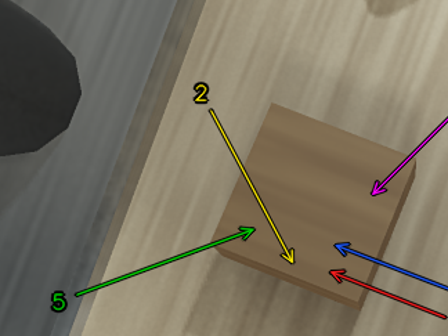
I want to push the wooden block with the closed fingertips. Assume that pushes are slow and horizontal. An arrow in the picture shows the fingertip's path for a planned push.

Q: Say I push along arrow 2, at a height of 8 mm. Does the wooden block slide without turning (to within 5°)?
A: No
